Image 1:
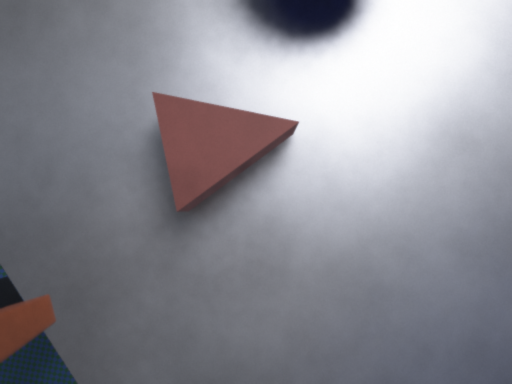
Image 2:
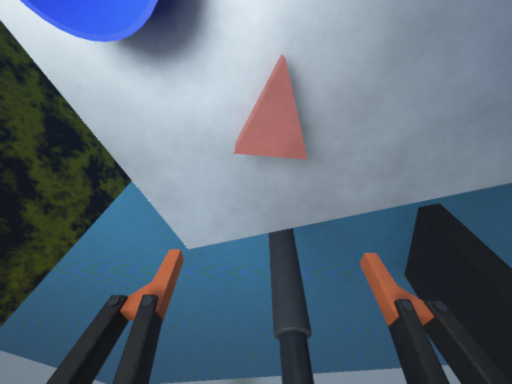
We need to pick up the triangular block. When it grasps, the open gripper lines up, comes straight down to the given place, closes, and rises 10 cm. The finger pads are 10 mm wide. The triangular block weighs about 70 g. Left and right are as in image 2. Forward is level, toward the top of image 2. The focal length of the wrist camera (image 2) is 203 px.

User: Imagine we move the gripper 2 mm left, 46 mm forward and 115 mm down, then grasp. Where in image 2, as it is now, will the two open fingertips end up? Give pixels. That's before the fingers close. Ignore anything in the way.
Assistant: (207, 116) and (324, 118)

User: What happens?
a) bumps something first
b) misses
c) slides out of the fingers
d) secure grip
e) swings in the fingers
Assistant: d
